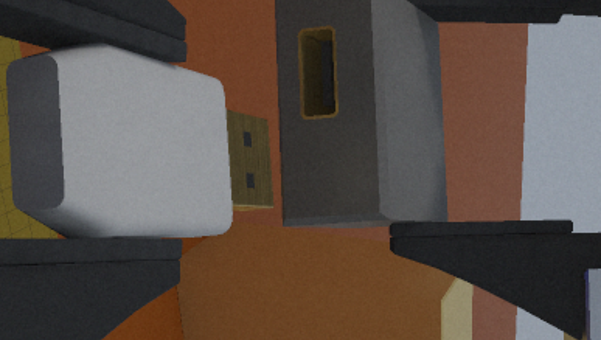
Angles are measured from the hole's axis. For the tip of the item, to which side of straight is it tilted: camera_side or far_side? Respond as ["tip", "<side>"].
["tip", "far_side"]

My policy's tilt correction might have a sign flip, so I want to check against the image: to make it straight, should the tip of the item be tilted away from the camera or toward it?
The tip should be tilted toward the camera.

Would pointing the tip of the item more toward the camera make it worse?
No

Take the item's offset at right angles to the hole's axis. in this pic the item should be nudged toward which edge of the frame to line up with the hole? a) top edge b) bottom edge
a

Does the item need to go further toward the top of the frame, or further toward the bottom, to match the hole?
Further toward the top

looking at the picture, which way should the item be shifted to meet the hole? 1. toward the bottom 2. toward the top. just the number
2

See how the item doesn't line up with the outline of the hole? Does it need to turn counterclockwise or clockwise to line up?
clockwise

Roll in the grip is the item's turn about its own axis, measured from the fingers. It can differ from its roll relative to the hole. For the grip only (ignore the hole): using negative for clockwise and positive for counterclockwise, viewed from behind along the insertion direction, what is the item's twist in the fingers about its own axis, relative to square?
5°

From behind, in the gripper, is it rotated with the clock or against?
against
